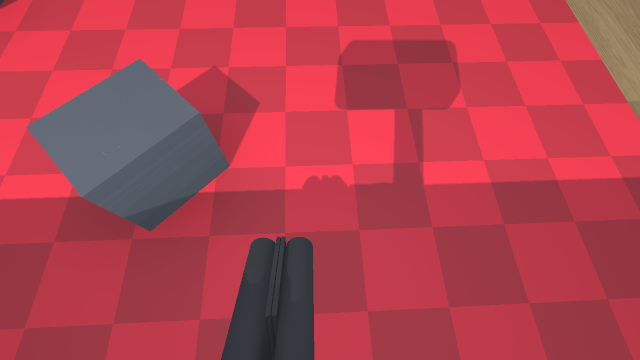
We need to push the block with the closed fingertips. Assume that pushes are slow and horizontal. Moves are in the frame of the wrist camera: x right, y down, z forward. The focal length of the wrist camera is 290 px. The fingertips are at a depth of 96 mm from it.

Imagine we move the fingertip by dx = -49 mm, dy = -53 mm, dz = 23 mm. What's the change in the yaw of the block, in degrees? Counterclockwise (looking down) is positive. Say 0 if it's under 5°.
23

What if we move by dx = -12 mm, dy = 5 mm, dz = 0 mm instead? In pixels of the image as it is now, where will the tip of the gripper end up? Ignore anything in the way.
(246, 278)

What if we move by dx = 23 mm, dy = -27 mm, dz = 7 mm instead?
(351, 181)
